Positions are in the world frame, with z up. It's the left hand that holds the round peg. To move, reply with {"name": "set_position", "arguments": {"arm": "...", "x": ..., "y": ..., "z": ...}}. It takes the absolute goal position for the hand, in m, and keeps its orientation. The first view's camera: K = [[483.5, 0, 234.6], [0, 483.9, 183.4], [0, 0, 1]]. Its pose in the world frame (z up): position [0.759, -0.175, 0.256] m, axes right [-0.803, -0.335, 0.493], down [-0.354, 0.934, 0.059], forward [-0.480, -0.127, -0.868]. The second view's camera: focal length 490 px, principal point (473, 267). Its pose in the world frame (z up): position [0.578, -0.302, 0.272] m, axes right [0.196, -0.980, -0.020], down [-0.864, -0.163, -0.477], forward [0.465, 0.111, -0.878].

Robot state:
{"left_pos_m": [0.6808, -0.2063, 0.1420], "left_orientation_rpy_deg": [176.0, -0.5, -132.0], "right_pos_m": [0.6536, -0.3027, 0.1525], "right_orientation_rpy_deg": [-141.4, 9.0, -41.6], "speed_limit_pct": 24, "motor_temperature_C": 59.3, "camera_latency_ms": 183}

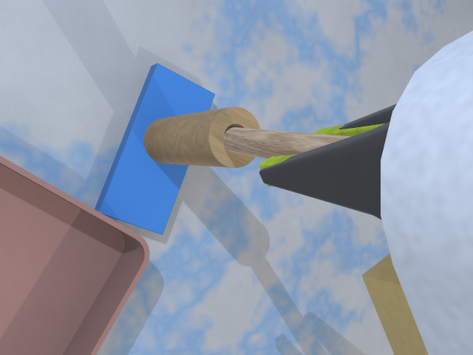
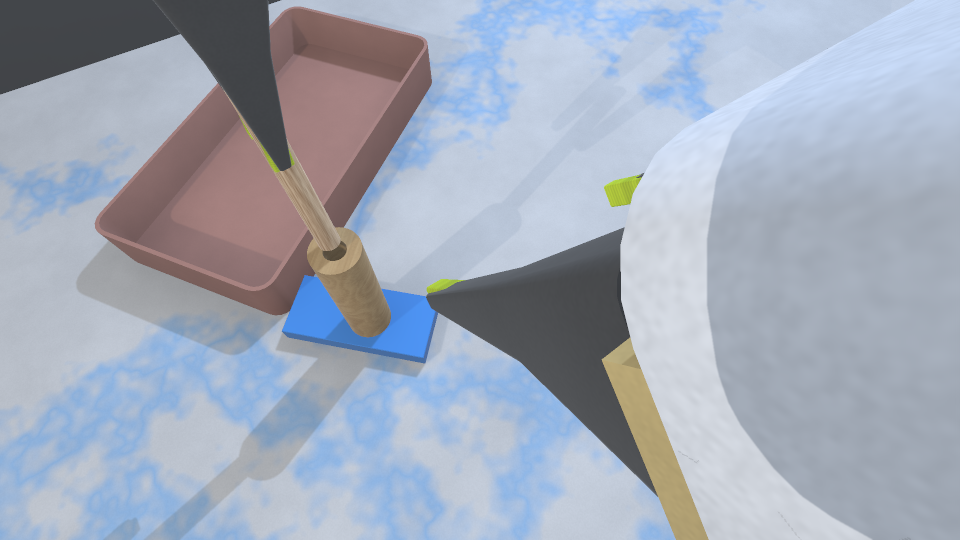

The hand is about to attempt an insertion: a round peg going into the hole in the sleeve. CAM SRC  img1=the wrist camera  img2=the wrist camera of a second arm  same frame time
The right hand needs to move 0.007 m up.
{"name": "set_position", "arguments": {"arm": "right", "x": 0.6536, "y": -0.3027, "z": 0.1595}}

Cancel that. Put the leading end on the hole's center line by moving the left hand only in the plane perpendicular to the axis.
{"name": "set_position", "arguments": {"arm": "left", "x": 0.6790, "y": -0.2082, "z": 0.1420}}
